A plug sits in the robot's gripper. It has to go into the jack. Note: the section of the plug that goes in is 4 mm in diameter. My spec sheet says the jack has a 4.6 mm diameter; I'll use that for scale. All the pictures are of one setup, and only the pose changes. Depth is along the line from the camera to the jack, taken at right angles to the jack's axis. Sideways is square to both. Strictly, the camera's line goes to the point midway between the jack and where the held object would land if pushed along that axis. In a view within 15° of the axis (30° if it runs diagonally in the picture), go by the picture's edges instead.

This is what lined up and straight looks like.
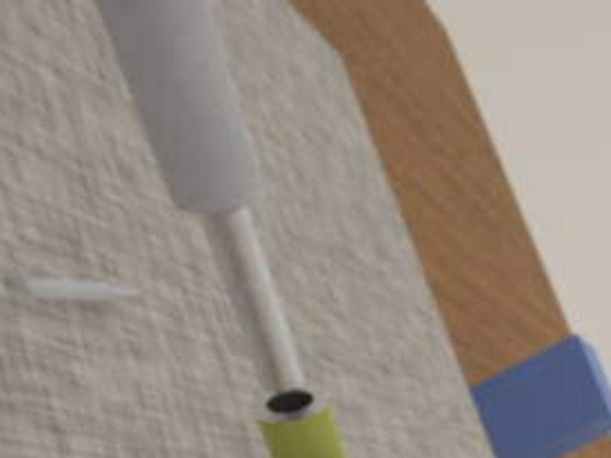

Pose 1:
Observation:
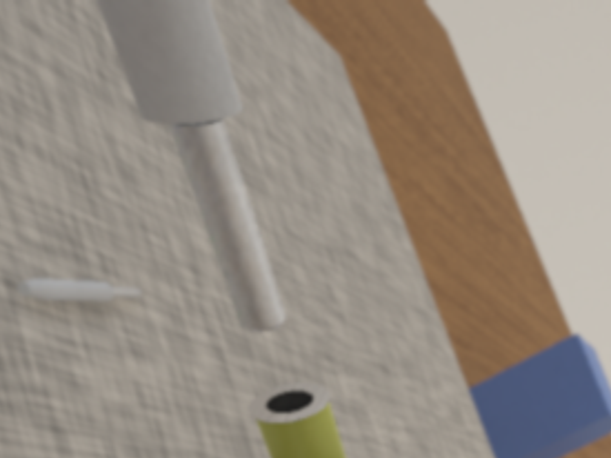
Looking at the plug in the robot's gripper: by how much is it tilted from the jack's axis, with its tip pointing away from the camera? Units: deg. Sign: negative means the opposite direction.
0
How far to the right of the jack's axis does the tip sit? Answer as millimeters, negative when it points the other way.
0

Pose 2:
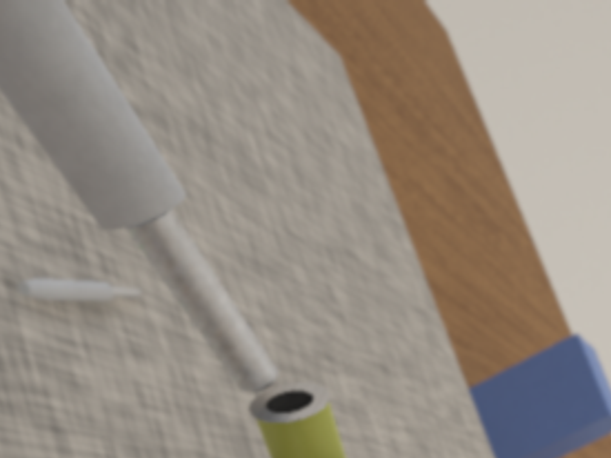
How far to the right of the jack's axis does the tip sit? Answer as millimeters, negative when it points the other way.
-2

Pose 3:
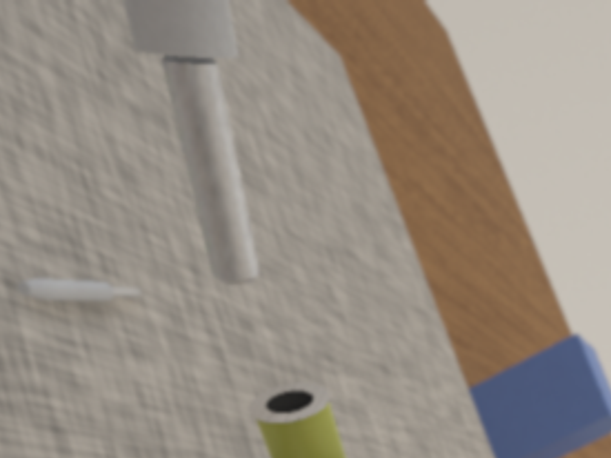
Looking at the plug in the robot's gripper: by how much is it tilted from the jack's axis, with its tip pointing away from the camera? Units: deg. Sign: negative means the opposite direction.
-4
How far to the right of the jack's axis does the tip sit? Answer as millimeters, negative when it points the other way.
-1

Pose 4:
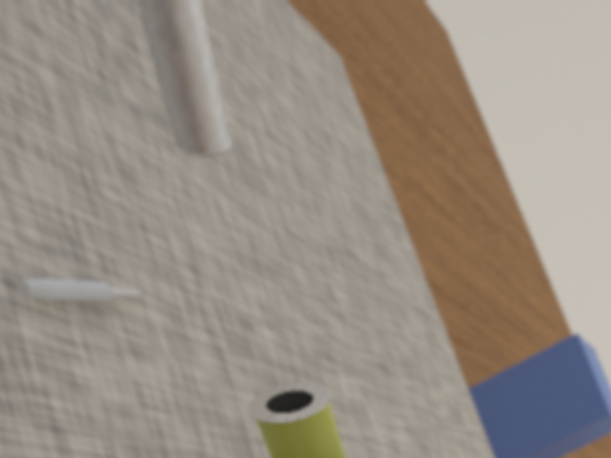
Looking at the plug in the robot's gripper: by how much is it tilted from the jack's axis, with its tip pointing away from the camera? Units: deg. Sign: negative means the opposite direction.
+9
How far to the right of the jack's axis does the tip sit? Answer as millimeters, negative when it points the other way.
0

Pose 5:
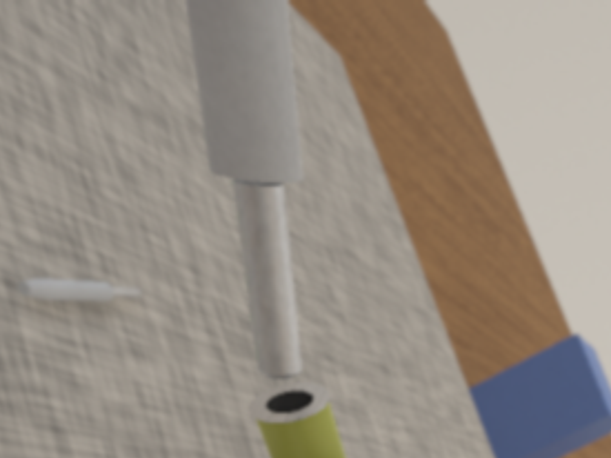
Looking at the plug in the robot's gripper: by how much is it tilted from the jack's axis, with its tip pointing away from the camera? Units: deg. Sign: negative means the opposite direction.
-6
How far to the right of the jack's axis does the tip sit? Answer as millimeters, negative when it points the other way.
0
